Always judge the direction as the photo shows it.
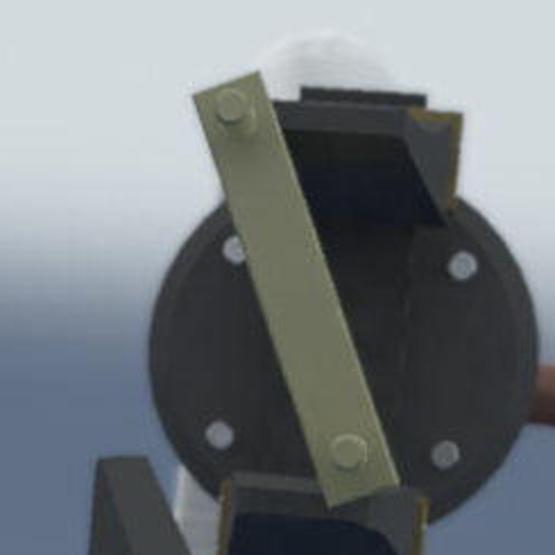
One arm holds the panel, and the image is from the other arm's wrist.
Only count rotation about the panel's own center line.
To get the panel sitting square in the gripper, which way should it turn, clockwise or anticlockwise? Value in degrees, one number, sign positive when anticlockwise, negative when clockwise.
-24
